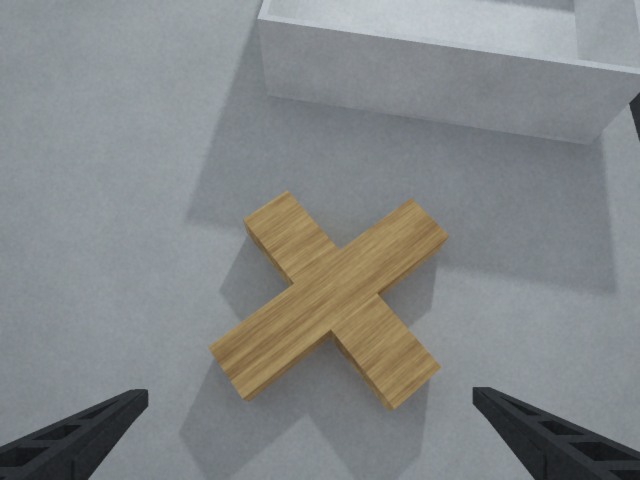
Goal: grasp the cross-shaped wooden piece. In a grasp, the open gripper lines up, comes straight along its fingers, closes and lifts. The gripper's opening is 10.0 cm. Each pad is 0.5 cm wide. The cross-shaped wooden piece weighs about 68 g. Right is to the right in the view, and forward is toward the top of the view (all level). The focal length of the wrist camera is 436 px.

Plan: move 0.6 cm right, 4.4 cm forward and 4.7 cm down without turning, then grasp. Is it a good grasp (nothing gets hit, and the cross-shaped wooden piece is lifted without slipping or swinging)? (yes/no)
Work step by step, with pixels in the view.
Open fingertips: (214, 300) and (436, 300)
Their height above the table: 2.9 cm
Way in: clear.
Between the pads: nothing. They close 1.0 cm short of it.
Answer: no

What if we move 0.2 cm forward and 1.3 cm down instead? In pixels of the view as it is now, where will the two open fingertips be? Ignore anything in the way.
(162, 394) and (459, 392)

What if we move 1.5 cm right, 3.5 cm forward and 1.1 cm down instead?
(214, 297) and (488, 296)
